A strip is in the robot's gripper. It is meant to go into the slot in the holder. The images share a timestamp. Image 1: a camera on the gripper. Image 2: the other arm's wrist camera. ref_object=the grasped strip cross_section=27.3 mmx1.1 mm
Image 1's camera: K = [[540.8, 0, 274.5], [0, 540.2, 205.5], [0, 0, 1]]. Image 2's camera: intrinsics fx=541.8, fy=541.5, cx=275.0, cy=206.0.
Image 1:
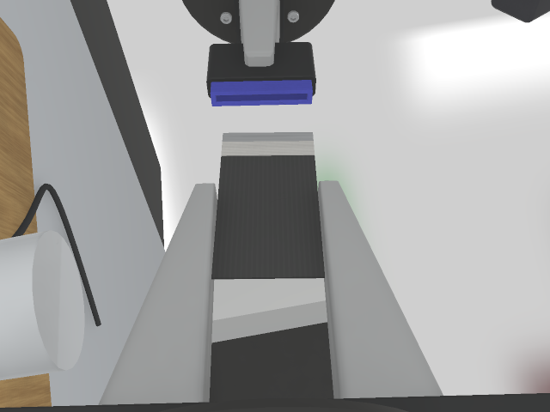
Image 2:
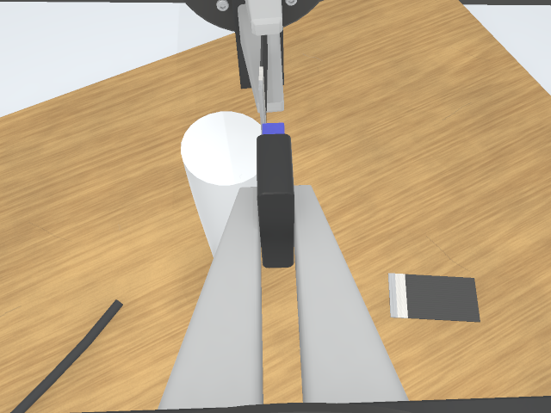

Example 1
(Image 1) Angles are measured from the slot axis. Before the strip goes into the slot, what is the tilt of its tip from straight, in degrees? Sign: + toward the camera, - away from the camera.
-1.9°
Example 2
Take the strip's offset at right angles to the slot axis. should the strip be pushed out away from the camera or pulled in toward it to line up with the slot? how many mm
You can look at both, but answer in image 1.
pulled in toward the camera, 3.1 mm
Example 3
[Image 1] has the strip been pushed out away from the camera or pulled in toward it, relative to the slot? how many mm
pushed out away from the camera, 3.1 mm
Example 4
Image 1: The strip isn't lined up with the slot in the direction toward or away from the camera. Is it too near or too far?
Too far
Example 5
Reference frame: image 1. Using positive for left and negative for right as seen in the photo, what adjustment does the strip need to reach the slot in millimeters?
+1.7 mm
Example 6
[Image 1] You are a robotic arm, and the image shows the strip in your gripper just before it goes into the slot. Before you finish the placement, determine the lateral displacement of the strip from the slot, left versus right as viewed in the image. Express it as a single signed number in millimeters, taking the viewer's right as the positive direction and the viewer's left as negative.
+1.7 mm
